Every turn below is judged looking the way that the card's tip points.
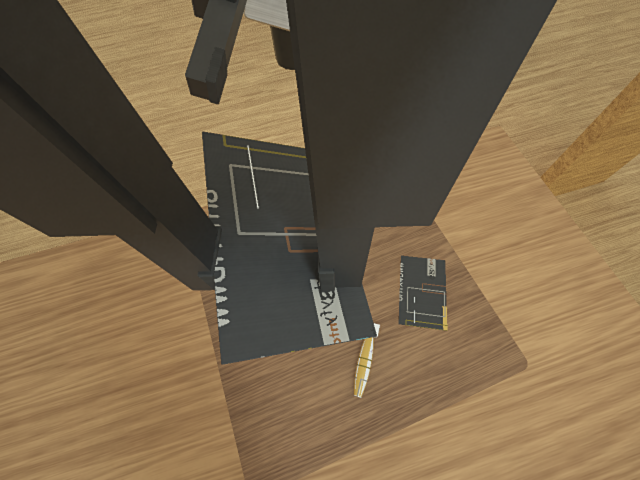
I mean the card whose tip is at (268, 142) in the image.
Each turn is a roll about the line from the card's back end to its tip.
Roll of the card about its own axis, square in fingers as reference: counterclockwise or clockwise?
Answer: clockwise
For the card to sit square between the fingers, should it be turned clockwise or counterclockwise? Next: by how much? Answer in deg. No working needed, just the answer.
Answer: counterclockwise, 29°
